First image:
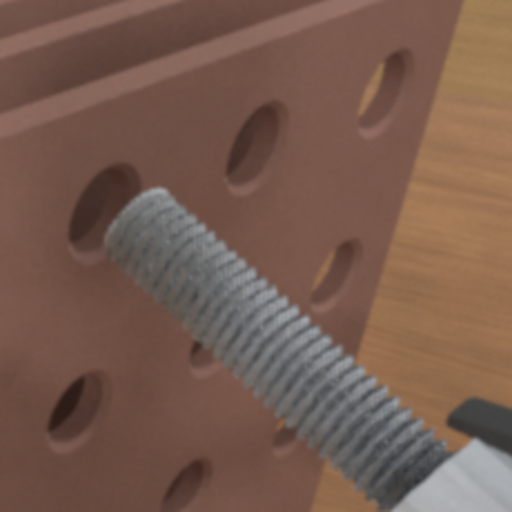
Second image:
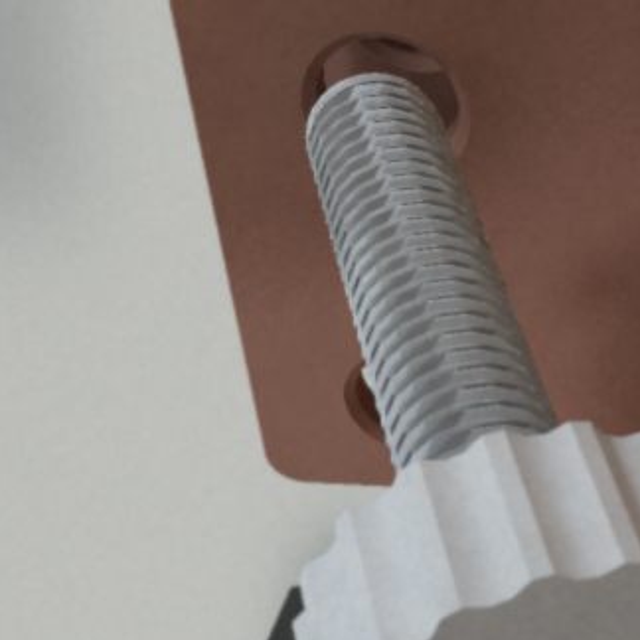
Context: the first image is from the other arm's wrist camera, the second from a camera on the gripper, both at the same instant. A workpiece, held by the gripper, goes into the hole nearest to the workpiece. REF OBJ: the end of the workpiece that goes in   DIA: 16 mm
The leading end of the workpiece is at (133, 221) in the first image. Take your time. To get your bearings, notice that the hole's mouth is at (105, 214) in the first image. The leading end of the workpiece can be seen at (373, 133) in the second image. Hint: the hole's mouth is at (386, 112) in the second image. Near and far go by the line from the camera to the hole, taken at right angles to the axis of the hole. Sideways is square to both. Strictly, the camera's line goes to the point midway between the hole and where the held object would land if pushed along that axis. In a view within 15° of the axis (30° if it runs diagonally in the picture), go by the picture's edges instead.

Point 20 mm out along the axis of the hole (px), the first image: (189, 252)
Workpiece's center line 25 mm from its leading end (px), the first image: (228, 308)
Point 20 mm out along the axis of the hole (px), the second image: (361, 209)
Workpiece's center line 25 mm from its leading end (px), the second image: (416, 263)
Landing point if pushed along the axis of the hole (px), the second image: (380, 105)
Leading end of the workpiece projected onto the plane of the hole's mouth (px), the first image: (109, 210)
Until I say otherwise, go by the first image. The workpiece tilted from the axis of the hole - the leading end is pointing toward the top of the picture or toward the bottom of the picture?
Up
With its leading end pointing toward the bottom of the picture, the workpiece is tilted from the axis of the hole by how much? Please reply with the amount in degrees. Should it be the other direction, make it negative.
-16
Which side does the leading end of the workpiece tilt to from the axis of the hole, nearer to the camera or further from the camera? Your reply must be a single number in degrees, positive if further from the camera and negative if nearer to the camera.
-9
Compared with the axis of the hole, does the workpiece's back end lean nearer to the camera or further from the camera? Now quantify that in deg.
9 deg further
